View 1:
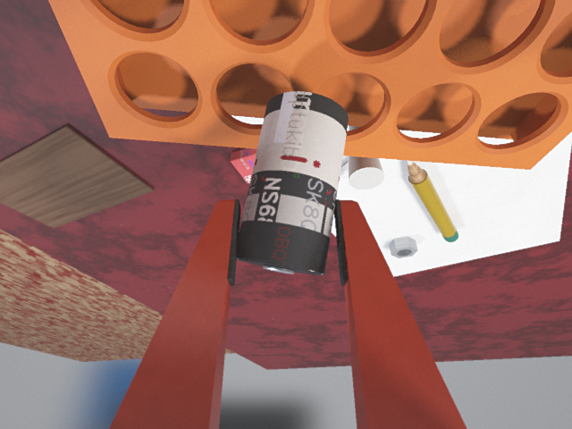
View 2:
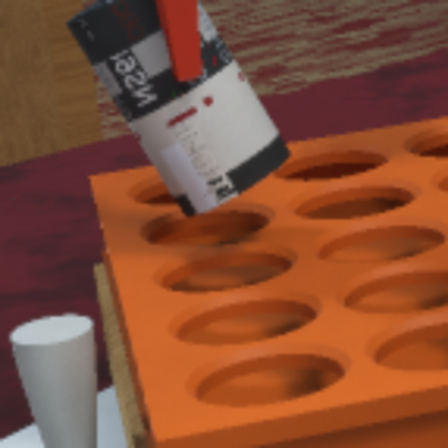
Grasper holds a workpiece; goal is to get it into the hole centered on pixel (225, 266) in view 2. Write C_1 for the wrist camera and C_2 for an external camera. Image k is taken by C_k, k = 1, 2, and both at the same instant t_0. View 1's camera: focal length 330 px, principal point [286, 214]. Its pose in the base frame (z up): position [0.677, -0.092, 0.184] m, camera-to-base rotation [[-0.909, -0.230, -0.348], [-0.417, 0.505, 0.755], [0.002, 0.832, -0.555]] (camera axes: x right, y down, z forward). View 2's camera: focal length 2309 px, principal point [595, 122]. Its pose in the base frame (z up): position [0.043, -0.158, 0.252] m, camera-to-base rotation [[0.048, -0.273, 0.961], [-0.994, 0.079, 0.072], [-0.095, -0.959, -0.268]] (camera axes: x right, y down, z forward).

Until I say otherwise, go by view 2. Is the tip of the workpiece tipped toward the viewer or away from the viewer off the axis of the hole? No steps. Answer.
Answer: Toward
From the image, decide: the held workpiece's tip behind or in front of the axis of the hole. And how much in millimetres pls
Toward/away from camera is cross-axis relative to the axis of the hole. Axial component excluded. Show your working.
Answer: View 2: tip at [238, 185], hole at [225, 266]
View 1: tip at [307, 115], hole at [347, 110]
Let g be the gap along the axis, d the offset away from view 2's camera, and s the offset to the right in view 2
s ≈ 6.5 mm
In view 2 it looks 21.2 mm out along the axis: 0.95 g + 0.31 d = 21.2
In view 1 it looks -15.7 mm across the axis (right is positive): -0.89 d + 0.45 s = -15.7
Solving: g = 15.5 mm, d = 20.9 mm
So: 20.9 mm behind
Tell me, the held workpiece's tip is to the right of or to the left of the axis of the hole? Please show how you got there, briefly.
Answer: Tip at [238, 185], hole at [225, 266]
Gap along the axis ≈ 15.5 mm
Pushed straight in, it lands at [246, 239]
Its miss has a component of 24.7 px to the right
Scale that way ≈ 3.79 px/mm
Offset = 24.7 / 3.79 = 6.5 mm
So: Right
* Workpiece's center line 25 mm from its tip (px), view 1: [296, 173]
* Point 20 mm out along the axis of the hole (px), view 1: [352, 142]
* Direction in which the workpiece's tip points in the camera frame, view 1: [0.18, -0.96, 0.21]
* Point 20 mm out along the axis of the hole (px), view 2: [214, 194]
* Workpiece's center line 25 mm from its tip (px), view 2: [190, 106]
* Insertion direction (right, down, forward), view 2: [0.10, 0.96, 0.27]
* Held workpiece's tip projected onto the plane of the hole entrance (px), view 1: [305, 91]
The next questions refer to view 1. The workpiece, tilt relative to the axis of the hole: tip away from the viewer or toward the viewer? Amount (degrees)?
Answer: 19 degrees toward
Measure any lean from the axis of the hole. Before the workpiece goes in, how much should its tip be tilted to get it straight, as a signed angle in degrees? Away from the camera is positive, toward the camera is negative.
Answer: +19°
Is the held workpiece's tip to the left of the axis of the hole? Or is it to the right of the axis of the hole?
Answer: Left
